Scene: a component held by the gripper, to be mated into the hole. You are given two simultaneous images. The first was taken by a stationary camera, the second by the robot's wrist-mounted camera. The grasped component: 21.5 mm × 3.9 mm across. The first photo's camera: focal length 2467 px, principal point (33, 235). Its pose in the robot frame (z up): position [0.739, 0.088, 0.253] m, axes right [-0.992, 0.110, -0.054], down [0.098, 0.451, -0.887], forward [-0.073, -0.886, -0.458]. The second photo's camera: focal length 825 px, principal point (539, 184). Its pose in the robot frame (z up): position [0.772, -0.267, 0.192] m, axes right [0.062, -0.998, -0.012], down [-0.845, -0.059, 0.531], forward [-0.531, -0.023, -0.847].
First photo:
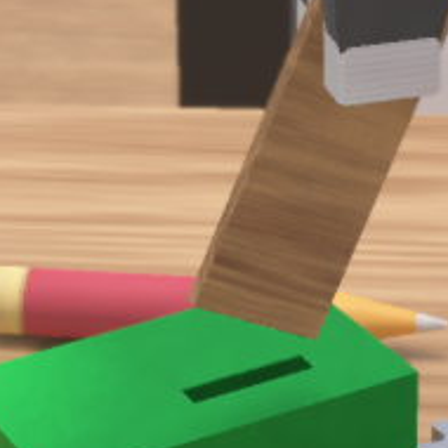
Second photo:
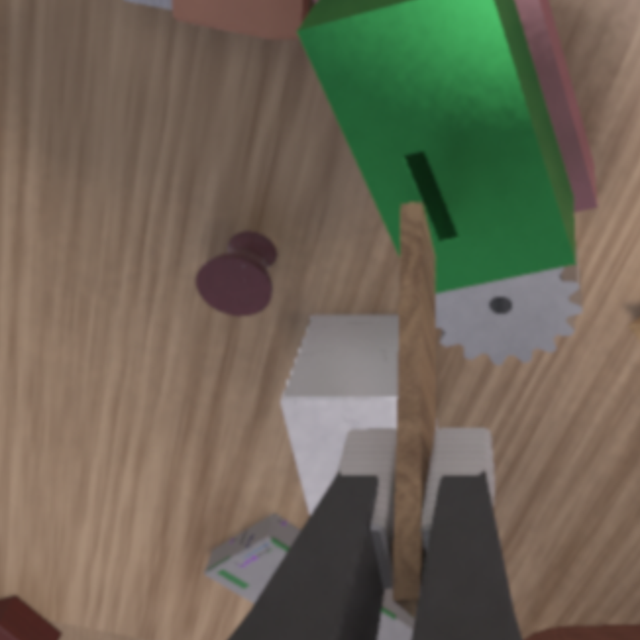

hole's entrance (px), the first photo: (248, 378)
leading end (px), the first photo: (251, 319)
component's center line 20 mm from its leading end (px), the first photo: (299, 205)
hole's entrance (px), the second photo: (431, 198)
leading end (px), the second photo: (419, 231)
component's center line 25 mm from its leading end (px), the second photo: (418, 352)
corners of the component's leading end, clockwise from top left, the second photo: (401, 203), (422, 202), (435, 257), (416, 258)
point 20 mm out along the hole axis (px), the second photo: (418, 256)
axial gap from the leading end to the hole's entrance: 11.4 mm
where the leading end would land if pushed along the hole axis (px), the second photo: (426, 200)
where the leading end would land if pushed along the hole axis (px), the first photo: (252, 381)
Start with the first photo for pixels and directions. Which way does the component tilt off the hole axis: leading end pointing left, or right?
left
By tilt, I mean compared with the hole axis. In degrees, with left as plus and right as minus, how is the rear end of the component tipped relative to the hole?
-23°
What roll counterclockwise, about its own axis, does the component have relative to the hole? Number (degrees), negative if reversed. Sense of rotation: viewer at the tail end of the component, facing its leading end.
-14
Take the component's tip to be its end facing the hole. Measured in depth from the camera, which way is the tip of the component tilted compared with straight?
Toward the camera
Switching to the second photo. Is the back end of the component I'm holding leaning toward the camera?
No.
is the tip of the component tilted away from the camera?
no
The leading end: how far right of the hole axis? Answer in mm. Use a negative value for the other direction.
-1.0
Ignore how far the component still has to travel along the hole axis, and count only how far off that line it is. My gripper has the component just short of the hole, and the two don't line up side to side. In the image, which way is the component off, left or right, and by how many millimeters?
Left, 1.0 mm
